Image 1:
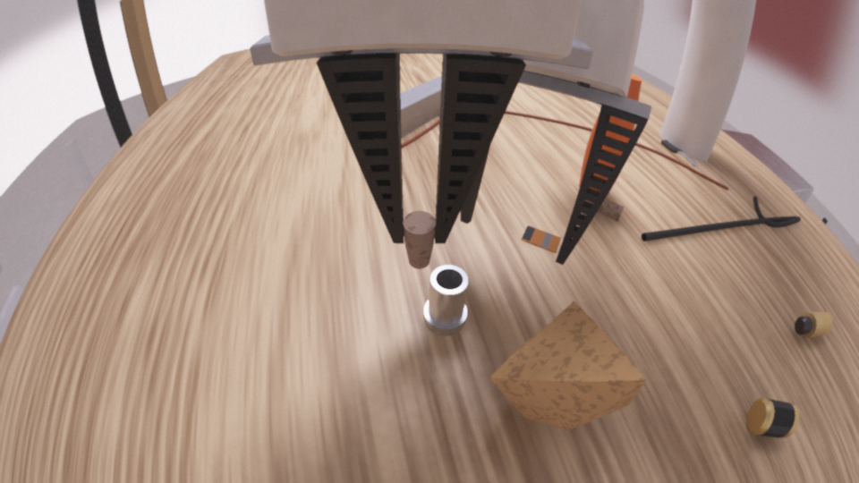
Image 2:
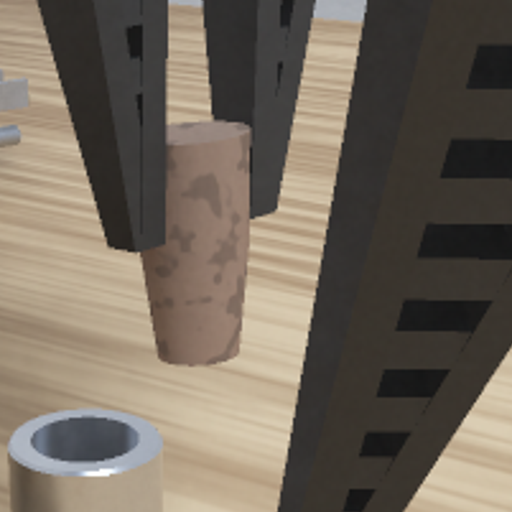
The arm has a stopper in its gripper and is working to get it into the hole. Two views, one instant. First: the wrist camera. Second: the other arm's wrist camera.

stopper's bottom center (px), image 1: [419, 260]
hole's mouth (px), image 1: [449, 279]
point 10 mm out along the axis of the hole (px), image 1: [451, 263]
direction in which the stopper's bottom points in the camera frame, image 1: [-0.03, 0.66, 0.75]
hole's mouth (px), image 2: [84, 439]
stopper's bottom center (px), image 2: [198, 353]
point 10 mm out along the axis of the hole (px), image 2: [82, 352]
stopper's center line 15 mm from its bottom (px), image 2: [193, 214]
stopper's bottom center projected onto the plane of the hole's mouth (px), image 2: [197, 415]
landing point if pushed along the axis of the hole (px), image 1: [419, 272]
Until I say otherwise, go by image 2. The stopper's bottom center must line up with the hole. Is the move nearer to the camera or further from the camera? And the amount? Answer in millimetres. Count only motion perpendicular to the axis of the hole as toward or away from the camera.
nearer, 5.8 mm
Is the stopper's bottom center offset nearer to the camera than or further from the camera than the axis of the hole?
further
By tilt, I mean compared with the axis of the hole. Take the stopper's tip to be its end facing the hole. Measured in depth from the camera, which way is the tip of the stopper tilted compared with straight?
Toward the camera
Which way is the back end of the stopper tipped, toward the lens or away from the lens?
Away from the lens
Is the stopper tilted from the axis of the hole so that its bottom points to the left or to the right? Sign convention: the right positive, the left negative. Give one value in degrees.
3
